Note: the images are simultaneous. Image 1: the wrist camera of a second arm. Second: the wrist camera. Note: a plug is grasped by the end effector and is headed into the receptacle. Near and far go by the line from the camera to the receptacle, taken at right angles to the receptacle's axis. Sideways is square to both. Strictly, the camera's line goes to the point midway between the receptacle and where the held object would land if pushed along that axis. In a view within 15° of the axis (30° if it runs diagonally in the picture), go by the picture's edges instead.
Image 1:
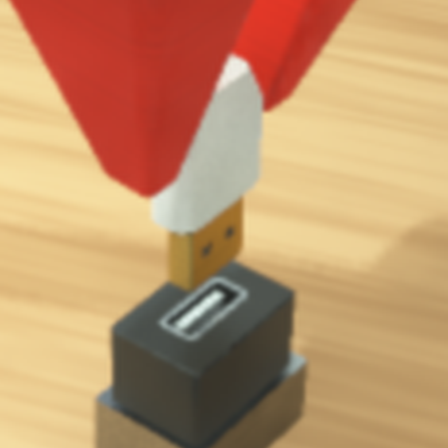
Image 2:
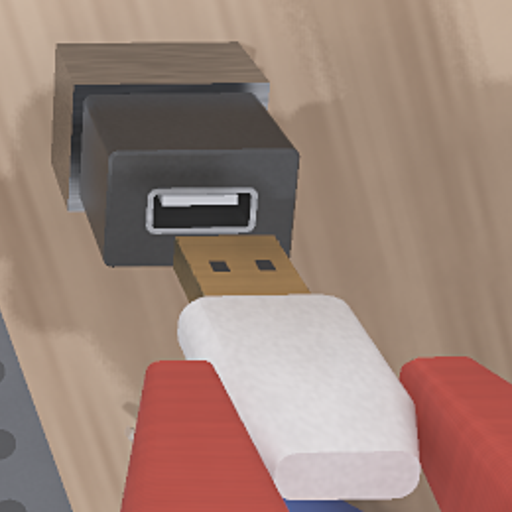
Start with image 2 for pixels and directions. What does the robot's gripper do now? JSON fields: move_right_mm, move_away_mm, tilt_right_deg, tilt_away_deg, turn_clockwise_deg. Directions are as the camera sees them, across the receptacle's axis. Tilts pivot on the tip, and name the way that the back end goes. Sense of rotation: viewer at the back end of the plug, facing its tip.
{"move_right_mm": 0.0, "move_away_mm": 0.0, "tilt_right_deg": 0, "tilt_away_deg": 1, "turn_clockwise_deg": 0}
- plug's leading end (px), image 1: (205, 266)
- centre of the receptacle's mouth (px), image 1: (204, 308)
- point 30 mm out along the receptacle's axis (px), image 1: (209, 139)
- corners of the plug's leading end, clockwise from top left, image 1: (166, 281), (218, 240), (243, 252), (191, 293)
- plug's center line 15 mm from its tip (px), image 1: (206, 181)
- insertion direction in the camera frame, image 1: [0.00, 0.78, 0.63]
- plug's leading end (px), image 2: (223, 251)
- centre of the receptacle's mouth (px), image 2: (201, 210)
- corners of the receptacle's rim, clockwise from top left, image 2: (153, 193), (251, 192), (248, 227), (151, 228)
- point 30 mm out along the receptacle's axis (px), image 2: (302, 397)
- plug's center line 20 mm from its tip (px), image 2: (293, 378)
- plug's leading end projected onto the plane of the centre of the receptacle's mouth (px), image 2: (201, 210)
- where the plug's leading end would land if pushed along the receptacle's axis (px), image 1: (204, 308)
